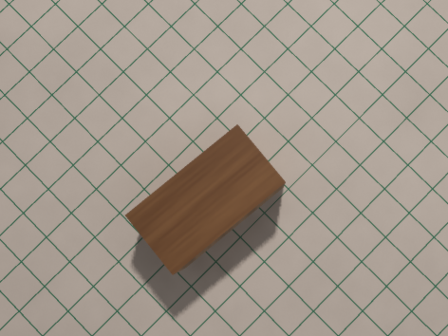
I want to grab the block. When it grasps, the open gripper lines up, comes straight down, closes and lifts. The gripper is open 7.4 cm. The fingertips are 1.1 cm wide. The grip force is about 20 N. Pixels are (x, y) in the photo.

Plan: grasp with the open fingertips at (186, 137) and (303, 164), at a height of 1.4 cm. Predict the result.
It slips out as the fingers close.
